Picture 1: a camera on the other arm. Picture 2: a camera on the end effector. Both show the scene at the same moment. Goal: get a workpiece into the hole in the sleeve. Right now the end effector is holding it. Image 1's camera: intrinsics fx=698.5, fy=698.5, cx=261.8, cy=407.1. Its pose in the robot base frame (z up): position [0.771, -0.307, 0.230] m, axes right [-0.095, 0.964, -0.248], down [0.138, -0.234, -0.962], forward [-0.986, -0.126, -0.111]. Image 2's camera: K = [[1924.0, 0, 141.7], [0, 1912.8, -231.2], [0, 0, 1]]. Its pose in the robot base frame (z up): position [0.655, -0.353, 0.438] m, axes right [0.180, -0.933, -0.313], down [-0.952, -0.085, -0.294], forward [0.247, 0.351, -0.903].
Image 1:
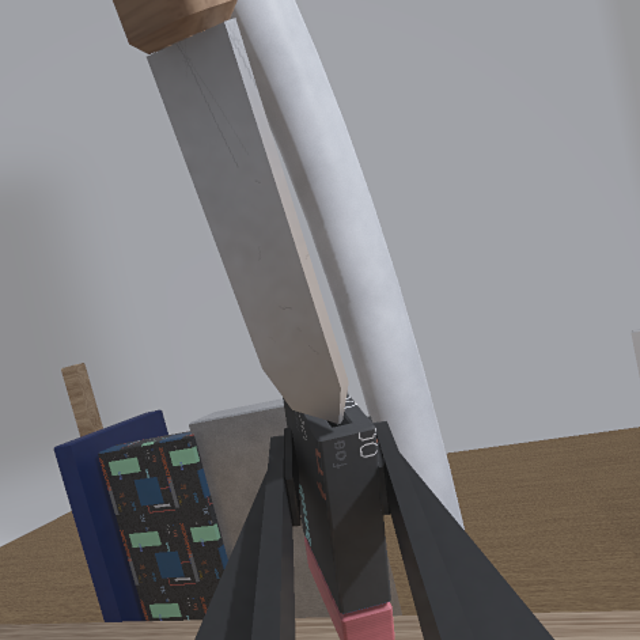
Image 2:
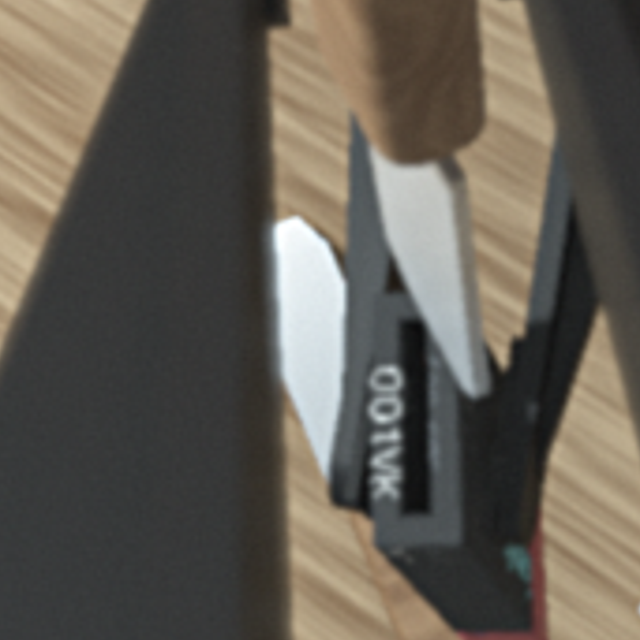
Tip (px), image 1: [316, 415]
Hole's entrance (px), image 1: [323, 399]
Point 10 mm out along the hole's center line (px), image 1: [316, 348]
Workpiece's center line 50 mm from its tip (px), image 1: [213, 116]
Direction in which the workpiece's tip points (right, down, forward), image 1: [0.32, 0.84, 0.44]
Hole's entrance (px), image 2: [415, 414]
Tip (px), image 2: [440, 338]
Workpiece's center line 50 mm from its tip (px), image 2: [410, 138]
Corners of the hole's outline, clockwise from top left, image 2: [400, 320], [427, 318], [431, 514], [402, 515]
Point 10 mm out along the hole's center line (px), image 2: [392, 383]
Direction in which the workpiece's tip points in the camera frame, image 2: [0.18, 0.60, 0.78]
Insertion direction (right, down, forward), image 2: [0.35, 0.58, 0.74]
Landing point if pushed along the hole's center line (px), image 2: [443, 342]
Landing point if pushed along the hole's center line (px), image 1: [317, 421]
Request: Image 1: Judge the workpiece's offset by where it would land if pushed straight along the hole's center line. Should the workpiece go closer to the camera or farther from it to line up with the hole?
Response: Farther
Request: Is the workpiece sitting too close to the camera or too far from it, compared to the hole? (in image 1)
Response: Too close
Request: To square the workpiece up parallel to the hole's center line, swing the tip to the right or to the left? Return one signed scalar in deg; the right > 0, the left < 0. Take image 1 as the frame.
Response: -10
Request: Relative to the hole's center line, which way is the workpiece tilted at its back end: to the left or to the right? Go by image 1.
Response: Left
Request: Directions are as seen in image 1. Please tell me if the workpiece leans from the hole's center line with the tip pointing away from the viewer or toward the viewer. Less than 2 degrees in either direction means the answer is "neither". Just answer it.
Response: Away
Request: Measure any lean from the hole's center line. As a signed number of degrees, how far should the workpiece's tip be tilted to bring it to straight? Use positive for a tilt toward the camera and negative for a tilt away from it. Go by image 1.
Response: +3°
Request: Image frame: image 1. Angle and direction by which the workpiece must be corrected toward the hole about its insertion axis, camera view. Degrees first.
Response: 27° clockwise
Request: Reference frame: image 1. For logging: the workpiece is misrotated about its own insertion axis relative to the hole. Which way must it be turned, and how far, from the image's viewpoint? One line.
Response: clockwise 27 degrees
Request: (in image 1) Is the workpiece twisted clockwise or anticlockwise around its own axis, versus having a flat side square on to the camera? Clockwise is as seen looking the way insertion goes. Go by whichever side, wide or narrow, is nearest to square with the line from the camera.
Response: Anticlockwise
